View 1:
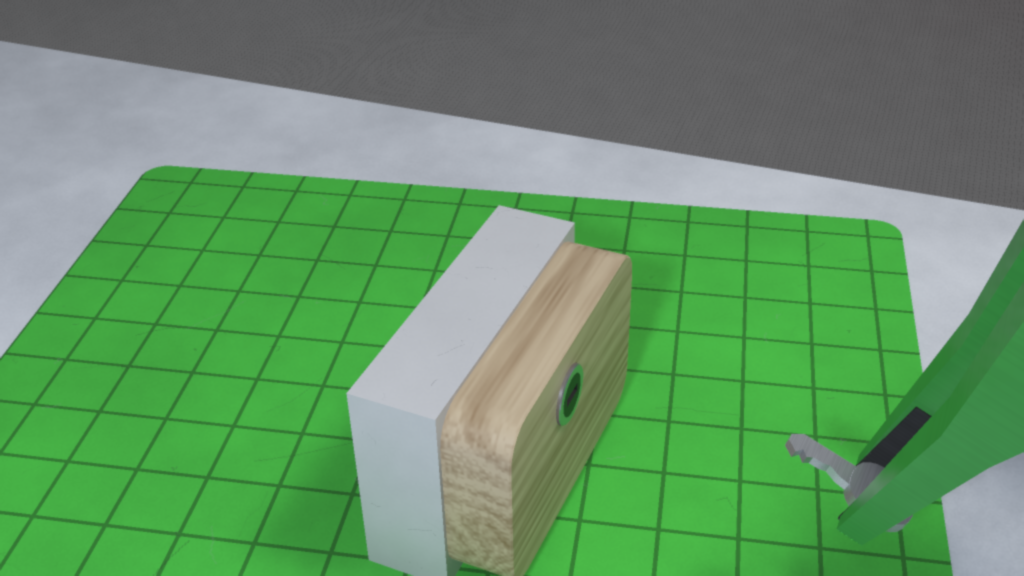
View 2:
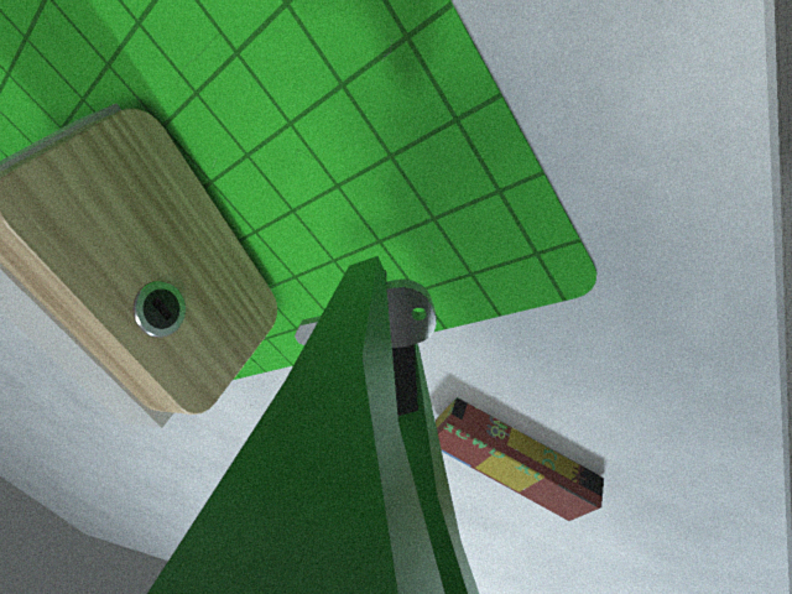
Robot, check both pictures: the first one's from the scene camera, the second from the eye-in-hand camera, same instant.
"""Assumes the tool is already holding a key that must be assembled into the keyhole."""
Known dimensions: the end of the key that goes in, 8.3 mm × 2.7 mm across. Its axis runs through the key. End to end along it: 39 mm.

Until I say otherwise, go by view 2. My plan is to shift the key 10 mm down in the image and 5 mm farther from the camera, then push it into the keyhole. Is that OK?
No. That move goes the wrong way. Tilt the key's rear end 10° down in the image and 18° closer to the camera, pivoting on its tip. Turn it 2° counterclockwise, as seen from its rear end. Move the key 10 mm up in the image and 5 mm farther from the camera. Then slide it straight in.
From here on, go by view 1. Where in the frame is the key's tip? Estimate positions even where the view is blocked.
x=788, y=439
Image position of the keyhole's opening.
x=572, y=395
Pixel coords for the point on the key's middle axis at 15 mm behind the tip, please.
x=835, y=468
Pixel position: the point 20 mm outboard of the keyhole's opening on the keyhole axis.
x=633, y=412
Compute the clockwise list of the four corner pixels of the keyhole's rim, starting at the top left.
x=577, y=382, x=577, y=390, x=566, y=408, x=566, y=400
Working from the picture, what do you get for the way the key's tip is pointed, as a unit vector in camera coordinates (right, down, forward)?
[-0.84, -0.52, 0.16]
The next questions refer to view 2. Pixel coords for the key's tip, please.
x=297, y=336
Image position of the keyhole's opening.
x=162, y=308
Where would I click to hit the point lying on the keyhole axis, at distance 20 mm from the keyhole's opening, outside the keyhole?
x=199, y=306
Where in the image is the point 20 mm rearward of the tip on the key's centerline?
x=365, y=321
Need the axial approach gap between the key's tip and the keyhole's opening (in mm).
67
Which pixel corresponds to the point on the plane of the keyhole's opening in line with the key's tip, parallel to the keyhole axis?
x=150, y=338
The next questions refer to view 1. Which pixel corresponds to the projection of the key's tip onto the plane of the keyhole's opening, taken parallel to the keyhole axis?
x=567, y=378
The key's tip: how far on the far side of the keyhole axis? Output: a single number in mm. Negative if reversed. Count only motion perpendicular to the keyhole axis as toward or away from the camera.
-10
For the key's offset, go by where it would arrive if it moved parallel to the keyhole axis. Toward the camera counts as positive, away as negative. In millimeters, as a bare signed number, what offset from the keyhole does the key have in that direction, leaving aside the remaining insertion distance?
10
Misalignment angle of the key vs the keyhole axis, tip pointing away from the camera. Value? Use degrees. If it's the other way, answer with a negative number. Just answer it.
-11
